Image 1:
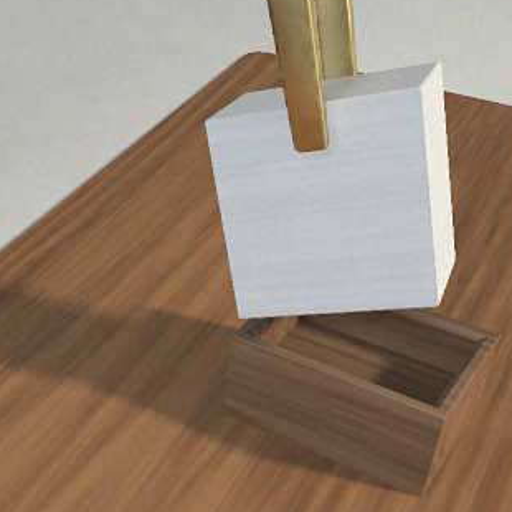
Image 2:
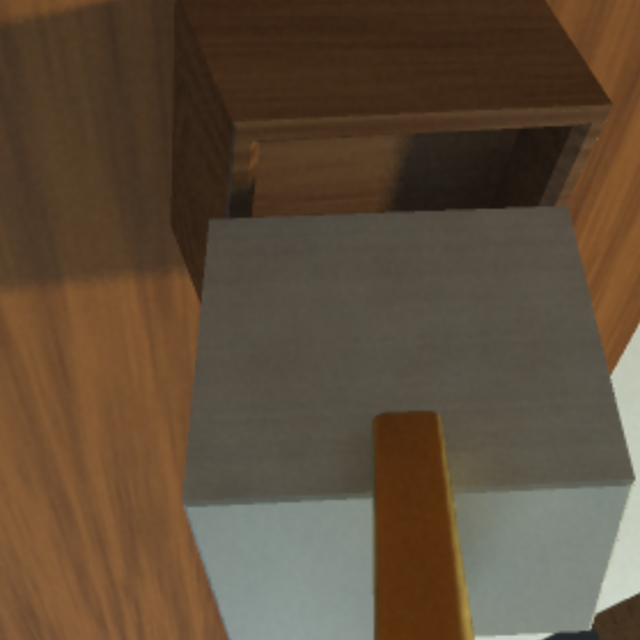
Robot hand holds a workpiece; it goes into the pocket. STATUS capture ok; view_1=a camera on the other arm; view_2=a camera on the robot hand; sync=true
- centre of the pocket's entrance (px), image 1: (366,334)
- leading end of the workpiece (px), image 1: (348,290)
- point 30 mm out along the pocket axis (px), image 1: (386,245)
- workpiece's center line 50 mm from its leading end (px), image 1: (326,112)
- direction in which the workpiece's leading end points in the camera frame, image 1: [0.21, 0.88, 0.43]
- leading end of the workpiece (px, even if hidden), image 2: (392,303)
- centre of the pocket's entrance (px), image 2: (406,231)
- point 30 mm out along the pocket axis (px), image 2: (472,363)
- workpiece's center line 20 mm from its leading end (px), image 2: (398,388)
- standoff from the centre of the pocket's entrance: 13.8 mm
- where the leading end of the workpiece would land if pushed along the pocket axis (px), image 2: (364,244)
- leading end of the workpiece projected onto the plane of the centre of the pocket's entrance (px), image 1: (340,329)
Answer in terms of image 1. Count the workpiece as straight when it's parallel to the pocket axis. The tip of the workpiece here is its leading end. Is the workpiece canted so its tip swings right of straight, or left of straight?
Right
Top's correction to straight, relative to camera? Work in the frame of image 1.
12.3° toward the camera.
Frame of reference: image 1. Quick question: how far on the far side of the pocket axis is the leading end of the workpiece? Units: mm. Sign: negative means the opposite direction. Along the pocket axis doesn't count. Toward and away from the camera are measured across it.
+0.2
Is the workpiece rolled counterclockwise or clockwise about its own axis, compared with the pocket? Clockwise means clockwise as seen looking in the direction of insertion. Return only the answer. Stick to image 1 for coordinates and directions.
counterclockwise
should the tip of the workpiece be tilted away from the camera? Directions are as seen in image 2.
no
